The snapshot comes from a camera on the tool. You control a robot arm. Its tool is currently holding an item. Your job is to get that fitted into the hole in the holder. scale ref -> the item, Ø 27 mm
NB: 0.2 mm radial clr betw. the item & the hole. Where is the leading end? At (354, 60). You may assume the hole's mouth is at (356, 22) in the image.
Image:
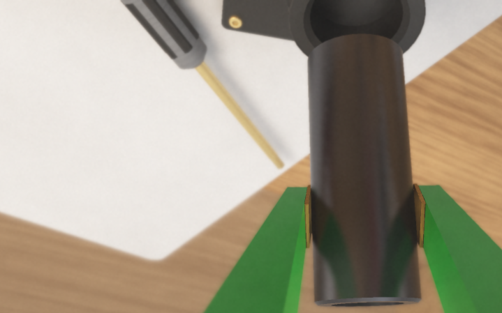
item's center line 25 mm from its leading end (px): (359, 143)
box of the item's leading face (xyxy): [307, 33, 403, 83]
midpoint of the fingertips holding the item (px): (361, 204)
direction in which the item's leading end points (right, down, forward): [-0.02, -0.97, 0.24]
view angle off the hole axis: 39.0 deg
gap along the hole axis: 13.7 mm
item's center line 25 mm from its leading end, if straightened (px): (356, 129)
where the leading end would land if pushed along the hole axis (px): (353, 28)
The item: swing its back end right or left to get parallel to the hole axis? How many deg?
1.0 deg left
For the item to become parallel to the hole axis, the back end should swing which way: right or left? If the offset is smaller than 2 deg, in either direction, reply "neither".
neither
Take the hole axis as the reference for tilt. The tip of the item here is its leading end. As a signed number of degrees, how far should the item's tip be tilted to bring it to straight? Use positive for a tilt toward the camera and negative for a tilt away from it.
-17.9°
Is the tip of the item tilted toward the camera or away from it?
toward
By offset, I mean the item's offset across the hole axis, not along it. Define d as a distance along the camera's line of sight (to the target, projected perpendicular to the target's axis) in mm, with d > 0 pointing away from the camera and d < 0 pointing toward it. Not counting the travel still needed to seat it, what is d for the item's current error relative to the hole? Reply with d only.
2.1
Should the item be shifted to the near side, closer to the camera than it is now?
Yes
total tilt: 17.9 deg
